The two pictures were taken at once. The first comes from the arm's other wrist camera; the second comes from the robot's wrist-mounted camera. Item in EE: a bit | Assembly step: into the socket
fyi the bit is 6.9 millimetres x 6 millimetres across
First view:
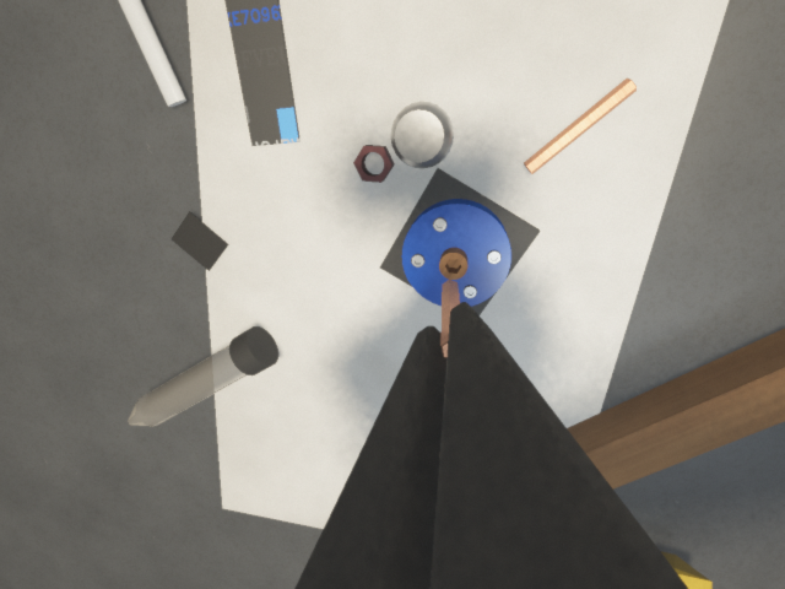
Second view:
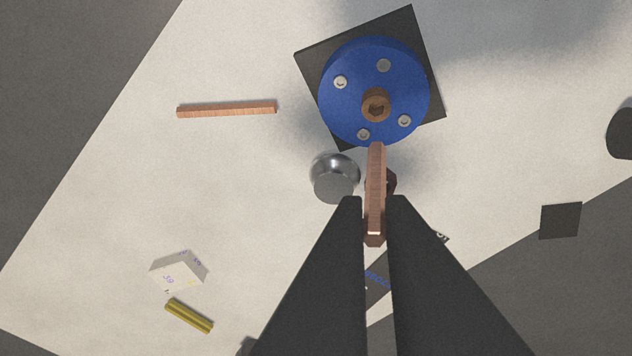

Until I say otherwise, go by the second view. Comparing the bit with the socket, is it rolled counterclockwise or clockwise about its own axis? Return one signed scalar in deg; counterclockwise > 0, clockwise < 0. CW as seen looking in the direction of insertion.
-20
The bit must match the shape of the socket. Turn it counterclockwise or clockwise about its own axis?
counterclockwise
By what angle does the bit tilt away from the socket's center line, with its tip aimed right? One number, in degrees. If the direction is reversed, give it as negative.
2
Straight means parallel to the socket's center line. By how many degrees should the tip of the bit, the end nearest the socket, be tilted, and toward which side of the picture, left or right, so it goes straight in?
2° to the left
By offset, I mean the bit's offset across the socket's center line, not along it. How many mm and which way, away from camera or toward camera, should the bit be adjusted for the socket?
0.7 mm toward the camera.
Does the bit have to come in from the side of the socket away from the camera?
Yes
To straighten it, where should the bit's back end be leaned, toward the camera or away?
It should be leaned away from the camera.
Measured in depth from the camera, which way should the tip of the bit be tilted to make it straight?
Toward the camera
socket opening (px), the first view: (453, 266)
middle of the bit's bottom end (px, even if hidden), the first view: (450, 287)
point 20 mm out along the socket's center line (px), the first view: (451, 281)
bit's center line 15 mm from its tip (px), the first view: (450, 301)
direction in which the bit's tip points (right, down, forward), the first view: [0.10, -0.35, 0.93]
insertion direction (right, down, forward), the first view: [0.15, -0.36, 0.92]
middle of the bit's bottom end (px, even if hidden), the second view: (376, 147)
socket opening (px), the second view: (376, 109)
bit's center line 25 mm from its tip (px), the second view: (375, 185)
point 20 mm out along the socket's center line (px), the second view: (377, 132)
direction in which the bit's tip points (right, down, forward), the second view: [0.13, -0.57, 0.81]
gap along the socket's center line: 30.1 mm
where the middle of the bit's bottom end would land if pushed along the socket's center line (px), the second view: (374, 110)
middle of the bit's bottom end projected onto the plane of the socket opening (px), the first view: (453, 264)
